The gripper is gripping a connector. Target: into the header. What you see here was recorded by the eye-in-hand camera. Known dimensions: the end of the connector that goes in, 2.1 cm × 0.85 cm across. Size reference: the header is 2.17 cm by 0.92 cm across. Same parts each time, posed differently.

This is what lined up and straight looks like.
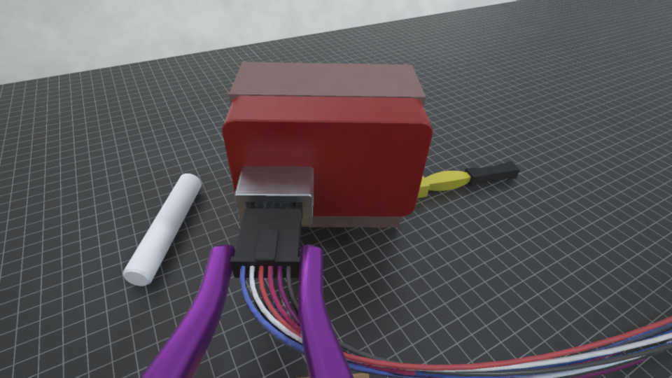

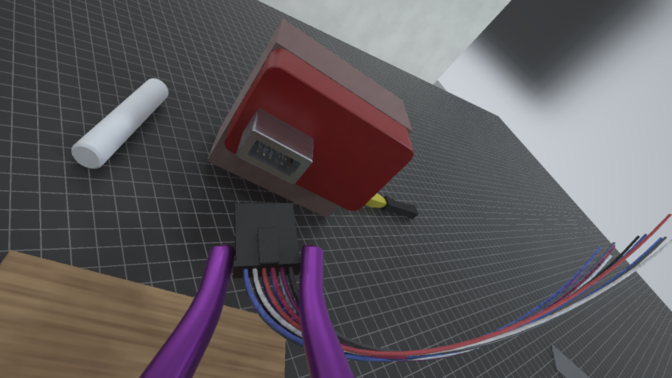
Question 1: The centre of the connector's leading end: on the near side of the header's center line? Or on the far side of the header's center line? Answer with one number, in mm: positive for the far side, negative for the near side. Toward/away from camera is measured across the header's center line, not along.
2.3
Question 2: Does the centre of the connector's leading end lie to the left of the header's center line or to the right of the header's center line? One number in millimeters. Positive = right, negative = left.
-0.9
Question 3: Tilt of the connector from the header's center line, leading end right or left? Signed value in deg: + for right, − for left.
-12
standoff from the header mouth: 28.8 mm

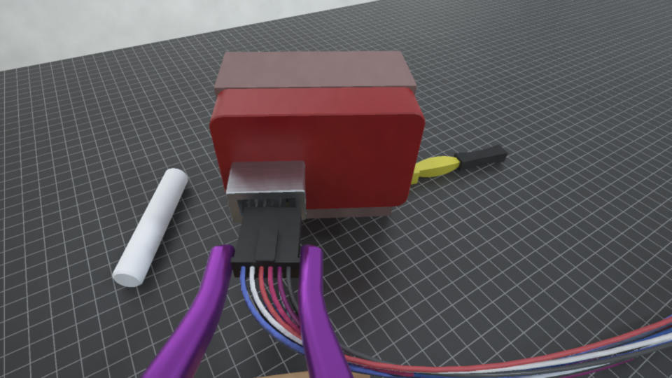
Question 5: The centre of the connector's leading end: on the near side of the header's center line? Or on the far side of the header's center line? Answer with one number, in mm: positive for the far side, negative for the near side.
1.6
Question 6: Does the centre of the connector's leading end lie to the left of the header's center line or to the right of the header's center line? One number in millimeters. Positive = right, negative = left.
2.6
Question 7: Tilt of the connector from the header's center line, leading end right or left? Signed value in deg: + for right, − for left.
3
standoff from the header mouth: 2.0 mm

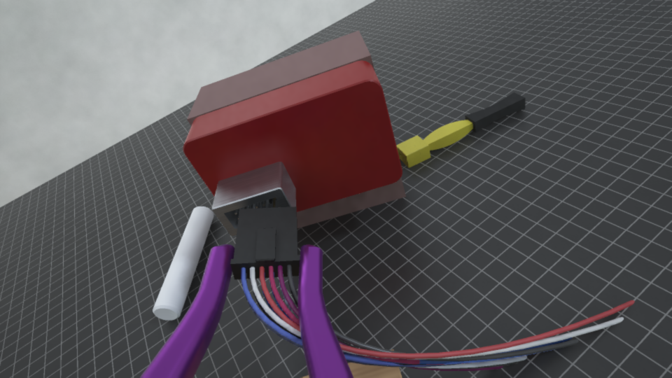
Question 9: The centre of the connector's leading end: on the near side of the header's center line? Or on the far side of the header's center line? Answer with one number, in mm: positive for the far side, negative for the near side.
-3.1
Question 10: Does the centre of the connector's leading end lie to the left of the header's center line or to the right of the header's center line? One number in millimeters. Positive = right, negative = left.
5.6
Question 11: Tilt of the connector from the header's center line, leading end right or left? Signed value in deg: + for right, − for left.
-1
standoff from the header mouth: 3.6 mm

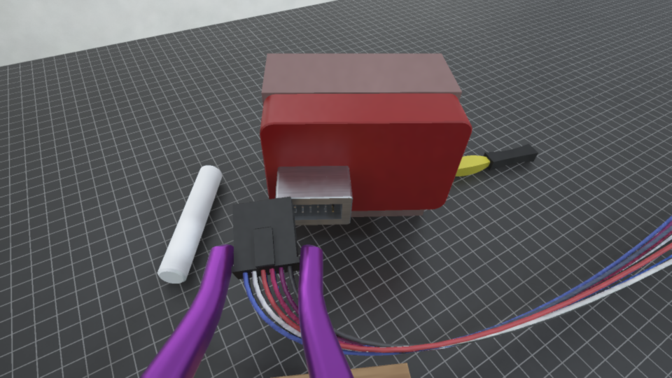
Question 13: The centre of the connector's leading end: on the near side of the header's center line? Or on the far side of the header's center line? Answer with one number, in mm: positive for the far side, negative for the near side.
-5.5
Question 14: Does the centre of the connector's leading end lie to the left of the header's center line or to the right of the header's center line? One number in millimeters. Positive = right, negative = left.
-19.2
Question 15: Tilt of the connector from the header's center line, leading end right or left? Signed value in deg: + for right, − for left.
-7
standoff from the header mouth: 2.0 mm

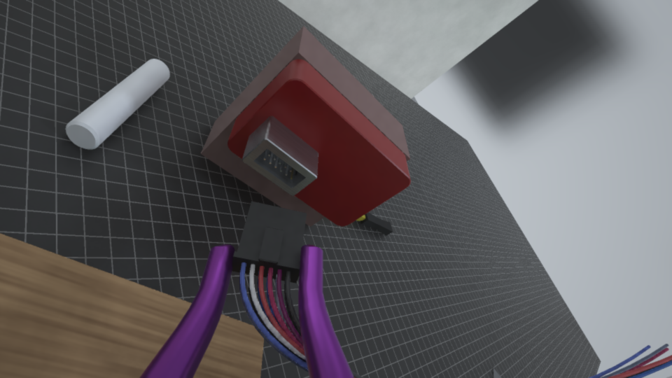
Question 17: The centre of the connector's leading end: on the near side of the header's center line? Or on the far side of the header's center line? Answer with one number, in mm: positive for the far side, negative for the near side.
1.1
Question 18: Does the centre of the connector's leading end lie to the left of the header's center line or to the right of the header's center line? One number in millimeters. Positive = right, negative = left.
2.0
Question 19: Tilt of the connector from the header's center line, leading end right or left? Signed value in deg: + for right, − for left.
2
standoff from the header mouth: 24.9 mm

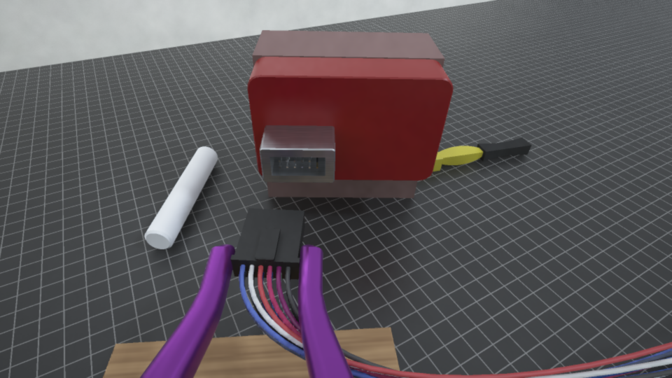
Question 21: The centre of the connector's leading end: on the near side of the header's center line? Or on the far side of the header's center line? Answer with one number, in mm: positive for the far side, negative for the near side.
13.0
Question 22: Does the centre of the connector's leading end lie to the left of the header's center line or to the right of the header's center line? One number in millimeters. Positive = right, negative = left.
-5.8
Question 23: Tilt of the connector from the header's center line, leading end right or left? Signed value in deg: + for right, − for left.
3
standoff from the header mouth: 16.2 mm

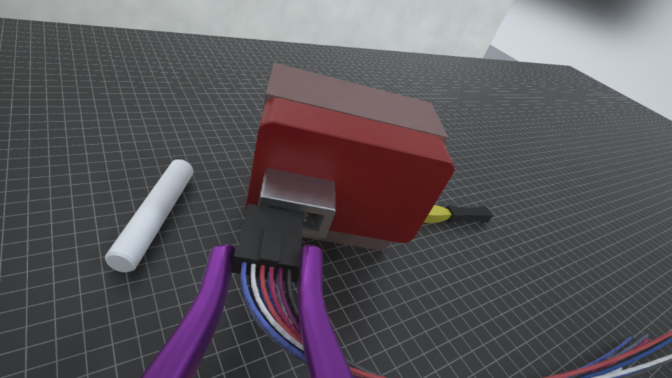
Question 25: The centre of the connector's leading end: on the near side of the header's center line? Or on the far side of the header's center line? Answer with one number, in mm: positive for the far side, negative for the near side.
-0.5
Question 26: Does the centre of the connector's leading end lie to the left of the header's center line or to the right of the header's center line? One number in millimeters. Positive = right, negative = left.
-7.9
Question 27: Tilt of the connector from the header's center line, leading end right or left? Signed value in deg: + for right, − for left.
0
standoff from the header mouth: 0.3 mm
